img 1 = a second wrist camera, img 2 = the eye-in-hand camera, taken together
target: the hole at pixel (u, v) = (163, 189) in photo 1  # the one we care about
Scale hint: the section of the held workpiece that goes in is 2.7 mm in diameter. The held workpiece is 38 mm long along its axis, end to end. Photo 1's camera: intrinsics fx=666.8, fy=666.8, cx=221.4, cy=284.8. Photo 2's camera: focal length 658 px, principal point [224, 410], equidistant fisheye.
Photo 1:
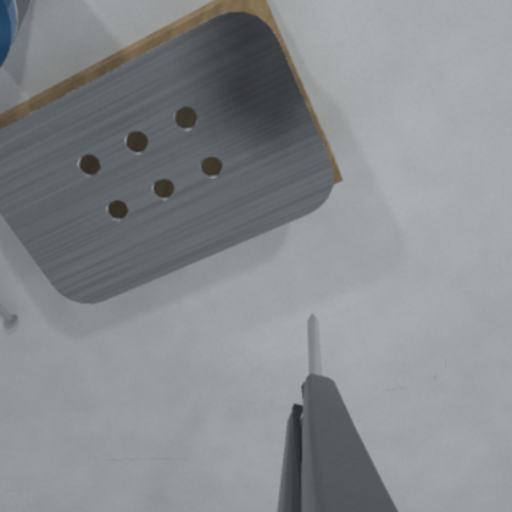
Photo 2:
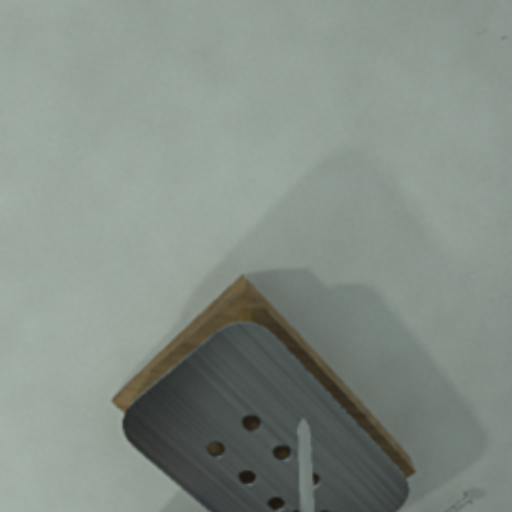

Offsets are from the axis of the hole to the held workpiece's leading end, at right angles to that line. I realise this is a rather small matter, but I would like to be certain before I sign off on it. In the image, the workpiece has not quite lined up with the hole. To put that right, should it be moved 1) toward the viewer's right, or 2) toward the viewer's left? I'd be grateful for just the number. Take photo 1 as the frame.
2
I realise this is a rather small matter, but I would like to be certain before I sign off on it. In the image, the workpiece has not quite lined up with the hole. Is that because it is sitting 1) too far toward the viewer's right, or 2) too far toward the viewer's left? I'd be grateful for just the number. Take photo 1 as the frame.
1
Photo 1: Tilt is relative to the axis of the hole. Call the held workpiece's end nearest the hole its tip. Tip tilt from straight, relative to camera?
3.4° away from the camera.
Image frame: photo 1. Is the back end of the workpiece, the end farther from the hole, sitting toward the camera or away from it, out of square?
Toward the camera
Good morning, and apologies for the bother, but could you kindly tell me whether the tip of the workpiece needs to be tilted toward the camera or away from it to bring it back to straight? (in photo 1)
Toward
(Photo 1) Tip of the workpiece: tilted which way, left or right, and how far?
4.0° to the right
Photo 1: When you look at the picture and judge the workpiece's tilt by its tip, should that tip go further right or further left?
The tip should go further left.
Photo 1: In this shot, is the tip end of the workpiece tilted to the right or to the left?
It's tilted to the right.
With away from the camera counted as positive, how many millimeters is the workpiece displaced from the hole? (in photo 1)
10.9 mm
